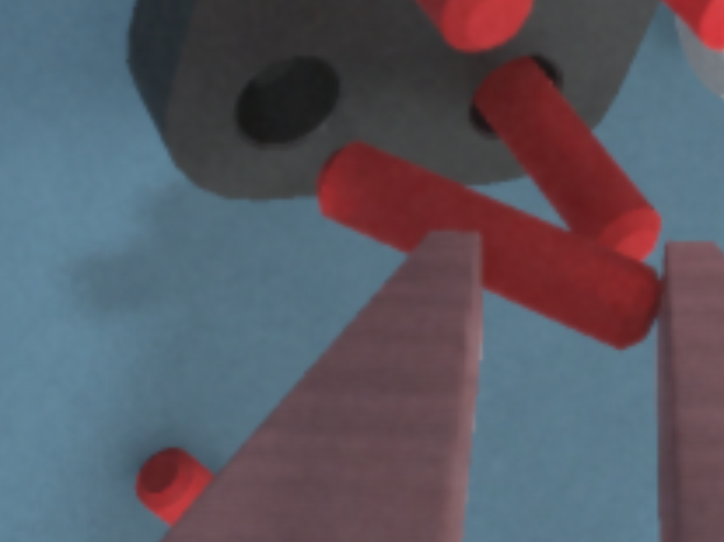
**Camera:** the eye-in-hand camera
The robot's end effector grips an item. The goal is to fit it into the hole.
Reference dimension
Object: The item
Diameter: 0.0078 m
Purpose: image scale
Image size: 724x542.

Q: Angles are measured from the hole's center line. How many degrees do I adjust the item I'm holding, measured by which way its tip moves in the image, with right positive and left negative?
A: 30.9°

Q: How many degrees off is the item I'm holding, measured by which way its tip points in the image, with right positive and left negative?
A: -30.9°

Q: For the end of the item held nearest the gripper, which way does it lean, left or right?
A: right

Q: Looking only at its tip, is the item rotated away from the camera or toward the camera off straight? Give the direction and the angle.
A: Toward the camera, 12.7°

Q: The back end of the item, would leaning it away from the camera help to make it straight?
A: No

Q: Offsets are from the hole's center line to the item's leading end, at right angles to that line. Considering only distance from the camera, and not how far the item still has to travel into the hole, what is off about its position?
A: It is too far from the camera

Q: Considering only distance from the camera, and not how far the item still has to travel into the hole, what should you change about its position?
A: Move it closer to the camera

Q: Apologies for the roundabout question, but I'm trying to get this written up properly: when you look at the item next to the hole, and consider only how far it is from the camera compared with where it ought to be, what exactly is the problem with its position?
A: It's too far from the camera
